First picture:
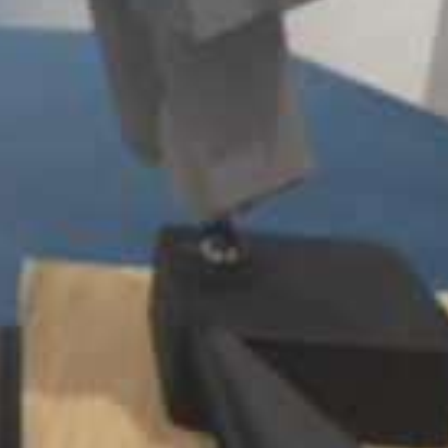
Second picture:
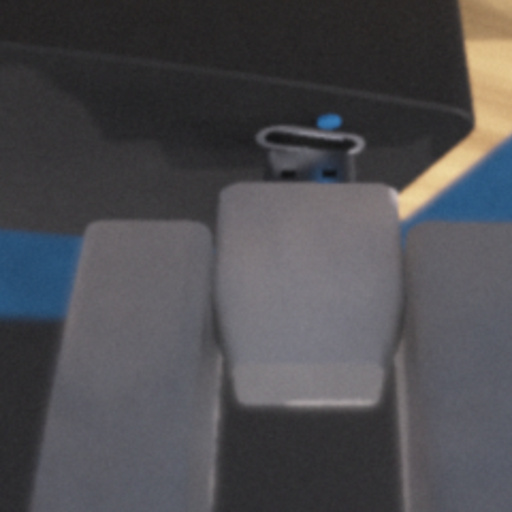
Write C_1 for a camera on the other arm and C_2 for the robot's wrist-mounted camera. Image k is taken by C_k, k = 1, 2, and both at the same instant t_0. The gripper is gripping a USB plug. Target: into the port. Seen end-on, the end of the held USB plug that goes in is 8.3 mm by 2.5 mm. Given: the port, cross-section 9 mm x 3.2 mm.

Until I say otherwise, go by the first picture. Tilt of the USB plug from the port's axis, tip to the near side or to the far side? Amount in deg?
Far side, 13 degrees

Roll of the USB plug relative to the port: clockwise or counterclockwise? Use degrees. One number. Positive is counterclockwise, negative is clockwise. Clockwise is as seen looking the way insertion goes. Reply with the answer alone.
20

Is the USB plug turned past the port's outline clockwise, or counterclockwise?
counterclockwise

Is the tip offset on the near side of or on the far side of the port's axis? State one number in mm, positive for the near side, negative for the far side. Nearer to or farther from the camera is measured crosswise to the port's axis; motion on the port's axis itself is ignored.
0.2

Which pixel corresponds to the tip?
(221, 241)

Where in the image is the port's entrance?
(218, 251)

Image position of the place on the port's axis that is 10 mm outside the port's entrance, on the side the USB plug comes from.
(226, 191)

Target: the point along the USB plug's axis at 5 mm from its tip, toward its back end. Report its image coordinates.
(215, 214)

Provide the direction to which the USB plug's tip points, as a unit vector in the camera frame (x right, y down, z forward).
[0.27, 0.84, 0.47]

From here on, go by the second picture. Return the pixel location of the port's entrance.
(311, 141)

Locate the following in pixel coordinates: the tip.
(309, 158)

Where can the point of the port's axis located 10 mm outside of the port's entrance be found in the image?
(315, 242)

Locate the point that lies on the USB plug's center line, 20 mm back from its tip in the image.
(308, 336)

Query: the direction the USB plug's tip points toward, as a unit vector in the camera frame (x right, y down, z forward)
[-0.01, -0.74, 0.67]

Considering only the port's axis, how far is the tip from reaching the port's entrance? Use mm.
1.7 mm

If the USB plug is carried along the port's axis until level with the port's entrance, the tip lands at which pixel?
(308, 141)

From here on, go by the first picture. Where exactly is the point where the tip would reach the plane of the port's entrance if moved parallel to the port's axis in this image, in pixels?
(220, 251)
